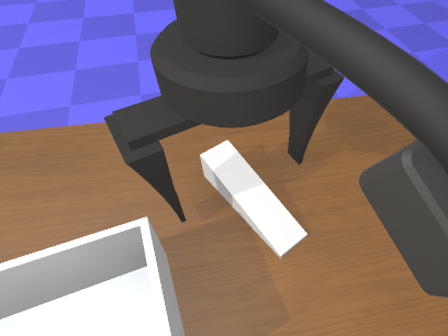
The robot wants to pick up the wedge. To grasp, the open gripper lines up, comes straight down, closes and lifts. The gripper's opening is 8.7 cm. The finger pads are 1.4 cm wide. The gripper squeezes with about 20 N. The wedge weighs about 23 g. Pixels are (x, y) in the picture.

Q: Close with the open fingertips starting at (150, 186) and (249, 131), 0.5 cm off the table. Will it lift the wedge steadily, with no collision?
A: No
